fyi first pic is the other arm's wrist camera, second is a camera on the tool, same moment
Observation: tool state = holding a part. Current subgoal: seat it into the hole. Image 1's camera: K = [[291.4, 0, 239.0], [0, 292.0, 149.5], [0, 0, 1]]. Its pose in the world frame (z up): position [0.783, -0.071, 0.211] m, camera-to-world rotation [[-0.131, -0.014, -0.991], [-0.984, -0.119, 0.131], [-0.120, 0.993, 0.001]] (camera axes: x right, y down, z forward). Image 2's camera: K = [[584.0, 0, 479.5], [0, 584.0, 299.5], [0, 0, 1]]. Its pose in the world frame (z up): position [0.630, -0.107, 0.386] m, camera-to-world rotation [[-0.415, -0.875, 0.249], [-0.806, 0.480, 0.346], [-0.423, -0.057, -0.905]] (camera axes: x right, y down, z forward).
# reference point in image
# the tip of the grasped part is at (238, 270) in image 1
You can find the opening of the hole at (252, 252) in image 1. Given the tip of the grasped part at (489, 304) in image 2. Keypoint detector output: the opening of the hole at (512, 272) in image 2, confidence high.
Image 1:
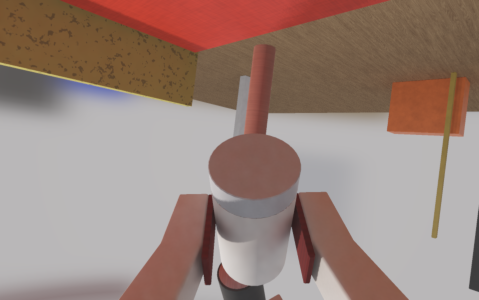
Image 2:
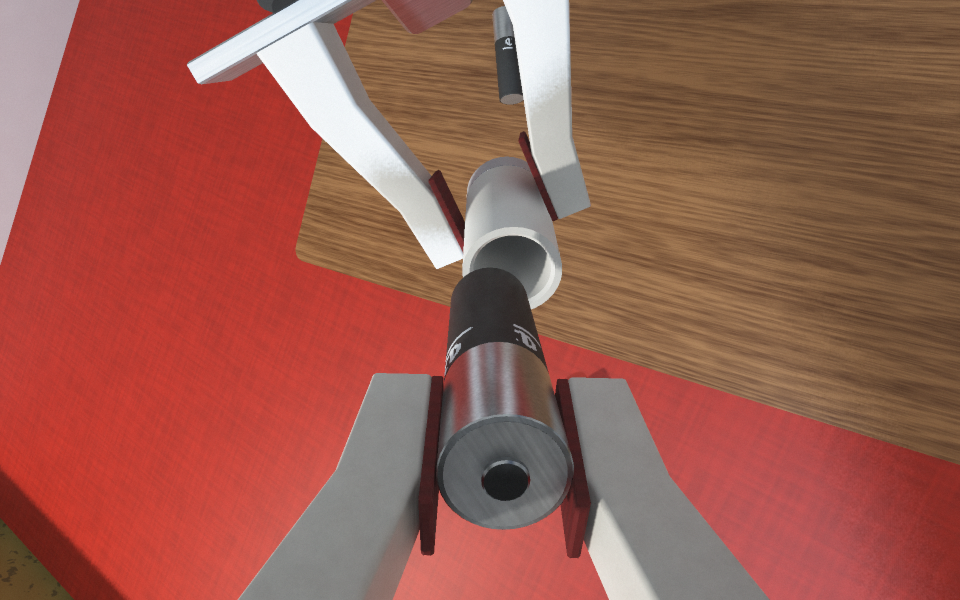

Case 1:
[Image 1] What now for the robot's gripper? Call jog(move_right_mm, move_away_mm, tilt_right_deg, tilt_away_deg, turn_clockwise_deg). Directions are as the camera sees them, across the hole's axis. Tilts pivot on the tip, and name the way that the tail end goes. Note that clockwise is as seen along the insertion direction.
jog(5.9, 1.2, -7, 12, 0)
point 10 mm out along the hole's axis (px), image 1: (252, 264)
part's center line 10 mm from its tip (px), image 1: (241, 285)
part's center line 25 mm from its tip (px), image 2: (493, 348)
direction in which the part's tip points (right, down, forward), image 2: [-0.02, -0.34, 0.94]
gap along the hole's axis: 12.4 mm
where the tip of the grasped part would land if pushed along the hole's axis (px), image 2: (488, 277)
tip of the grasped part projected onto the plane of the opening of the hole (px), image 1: (237, 255)
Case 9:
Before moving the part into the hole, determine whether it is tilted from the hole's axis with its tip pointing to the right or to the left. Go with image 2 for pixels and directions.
left
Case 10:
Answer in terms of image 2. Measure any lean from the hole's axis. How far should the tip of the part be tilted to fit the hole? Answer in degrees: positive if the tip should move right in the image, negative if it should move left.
+2°
